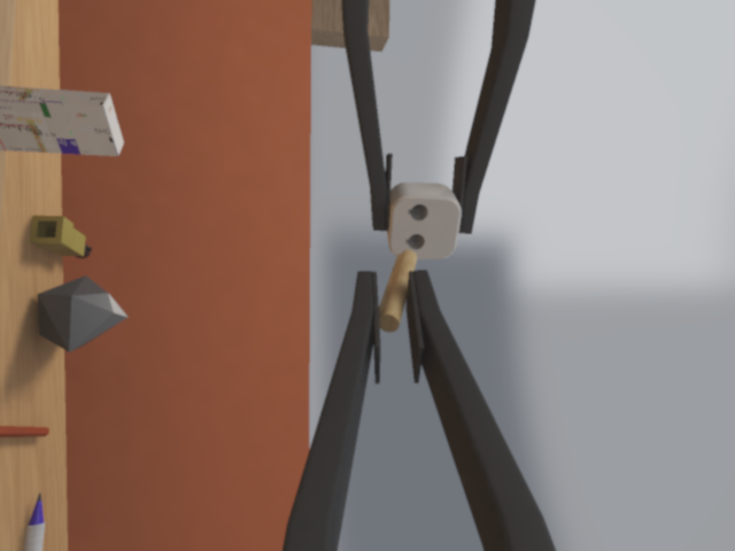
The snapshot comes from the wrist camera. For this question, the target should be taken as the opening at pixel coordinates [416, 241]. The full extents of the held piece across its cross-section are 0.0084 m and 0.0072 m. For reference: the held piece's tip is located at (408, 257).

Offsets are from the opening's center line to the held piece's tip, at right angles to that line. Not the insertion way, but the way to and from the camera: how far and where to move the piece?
2 mm farther from the camera

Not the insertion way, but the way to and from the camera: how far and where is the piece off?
2 mm too close to the camera

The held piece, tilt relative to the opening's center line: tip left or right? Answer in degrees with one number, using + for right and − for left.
12.9

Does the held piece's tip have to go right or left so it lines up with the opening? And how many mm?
right, 5 mm

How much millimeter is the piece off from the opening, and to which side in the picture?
5 mm to the left

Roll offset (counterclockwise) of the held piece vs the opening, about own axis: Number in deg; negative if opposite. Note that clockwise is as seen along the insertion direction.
-1.5

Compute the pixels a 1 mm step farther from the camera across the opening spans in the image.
2.0

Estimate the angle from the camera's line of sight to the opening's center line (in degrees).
25.4°

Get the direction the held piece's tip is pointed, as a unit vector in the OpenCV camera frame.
[0.21, -0.47, 0.85]

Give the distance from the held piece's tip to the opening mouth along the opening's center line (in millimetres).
16 mm

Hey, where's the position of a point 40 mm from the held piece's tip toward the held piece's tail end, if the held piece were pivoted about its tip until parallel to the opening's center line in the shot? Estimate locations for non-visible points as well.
(419, 308)

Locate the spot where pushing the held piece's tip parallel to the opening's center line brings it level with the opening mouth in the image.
(405, 241)
